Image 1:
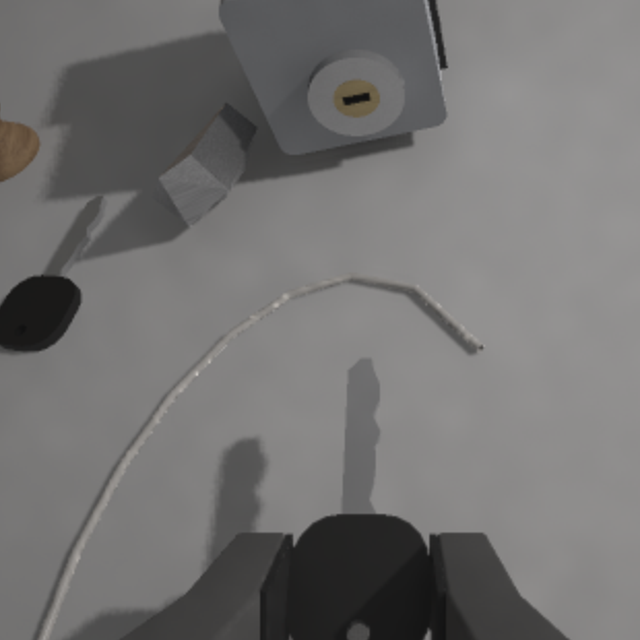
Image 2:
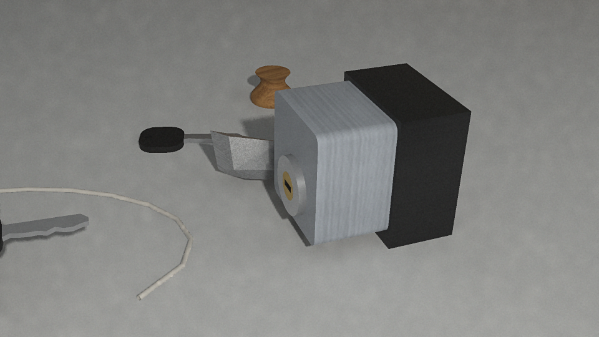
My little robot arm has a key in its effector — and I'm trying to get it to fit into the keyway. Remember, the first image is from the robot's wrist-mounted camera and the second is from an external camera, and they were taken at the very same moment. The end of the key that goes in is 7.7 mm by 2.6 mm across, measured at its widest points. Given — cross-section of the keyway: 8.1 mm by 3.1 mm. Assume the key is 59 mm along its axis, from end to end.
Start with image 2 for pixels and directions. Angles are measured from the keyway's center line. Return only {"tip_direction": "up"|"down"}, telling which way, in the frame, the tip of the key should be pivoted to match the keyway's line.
{"tip_direction": "up"}
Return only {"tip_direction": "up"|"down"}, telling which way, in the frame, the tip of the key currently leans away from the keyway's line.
{"tip_direction": "down"}
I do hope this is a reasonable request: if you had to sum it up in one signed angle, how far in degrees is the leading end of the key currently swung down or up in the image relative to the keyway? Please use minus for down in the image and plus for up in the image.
-2°
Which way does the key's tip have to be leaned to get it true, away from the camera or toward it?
Away
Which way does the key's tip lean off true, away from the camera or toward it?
Toward
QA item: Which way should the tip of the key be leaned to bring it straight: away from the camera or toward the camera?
The tip should be leaned 3° away from the camera.
